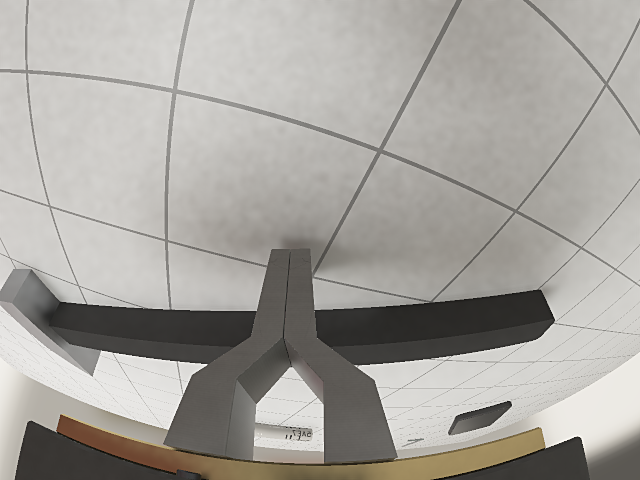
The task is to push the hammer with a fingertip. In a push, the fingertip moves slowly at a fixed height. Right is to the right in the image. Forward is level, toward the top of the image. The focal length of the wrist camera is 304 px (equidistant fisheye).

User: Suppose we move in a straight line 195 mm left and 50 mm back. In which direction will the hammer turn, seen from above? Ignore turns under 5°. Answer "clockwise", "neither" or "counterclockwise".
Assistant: counterclockwise

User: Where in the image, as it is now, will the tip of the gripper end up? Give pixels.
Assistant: (17, 307)

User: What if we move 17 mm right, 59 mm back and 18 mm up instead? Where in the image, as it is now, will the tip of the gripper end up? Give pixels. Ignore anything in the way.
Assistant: (341, 386)
